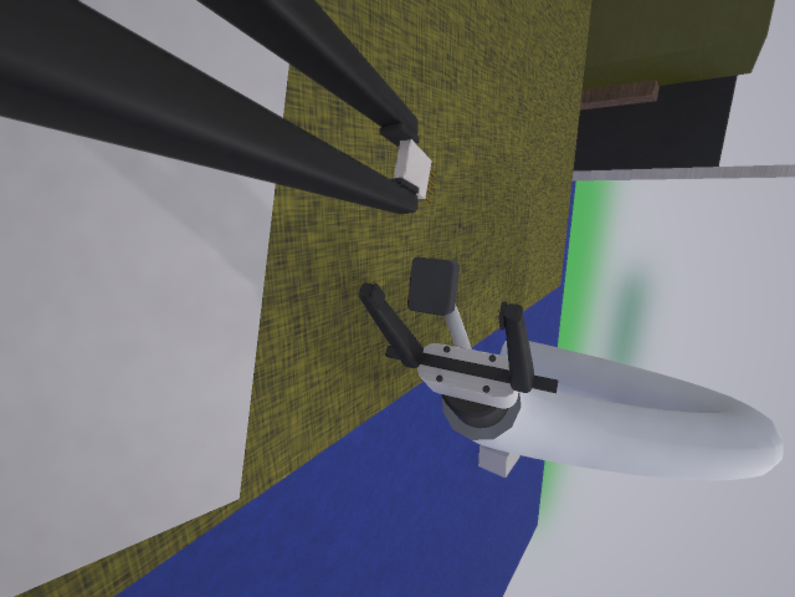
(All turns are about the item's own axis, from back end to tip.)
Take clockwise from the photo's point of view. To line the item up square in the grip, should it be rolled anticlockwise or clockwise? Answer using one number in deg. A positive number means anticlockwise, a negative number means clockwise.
7
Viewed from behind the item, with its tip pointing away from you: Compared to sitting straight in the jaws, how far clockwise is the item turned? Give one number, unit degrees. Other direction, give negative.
7
